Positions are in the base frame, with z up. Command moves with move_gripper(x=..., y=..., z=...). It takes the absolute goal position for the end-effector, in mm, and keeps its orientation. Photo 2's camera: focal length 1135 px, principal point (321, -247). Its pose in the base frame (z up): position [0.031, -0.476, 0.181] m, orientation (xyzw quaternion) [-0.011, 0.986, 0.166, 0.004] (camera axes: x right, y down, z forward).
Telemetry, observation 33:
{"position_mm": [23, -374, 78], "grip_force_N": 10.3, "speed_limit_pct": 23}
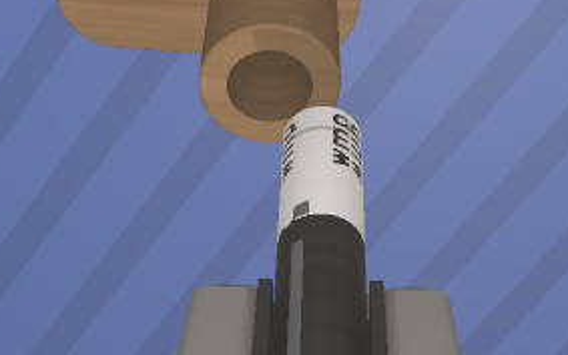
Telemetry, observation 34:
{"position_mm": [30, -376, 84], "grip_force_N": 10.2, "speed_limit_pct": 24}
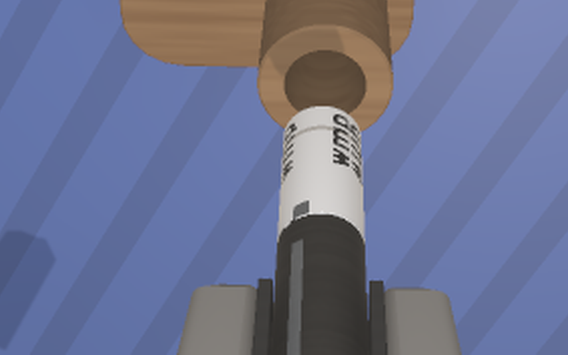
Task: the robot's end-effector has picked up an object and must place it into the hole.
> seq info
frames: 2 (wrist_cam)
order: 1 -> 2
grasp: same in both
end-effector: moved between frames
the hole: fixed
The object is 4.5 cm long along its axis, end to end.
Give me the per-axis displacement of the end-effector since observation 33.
[7, -2, 6]
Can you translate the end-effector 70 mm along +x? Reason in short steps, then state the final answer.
Now at [30, -376, 84]
Move by [70, 0, 0]
x: 30 + 70 = 100
y: -376 + 0 = -376
z: 84 + 0 = 84
Answer: move_gripper(x=100, y=-376, z=84)
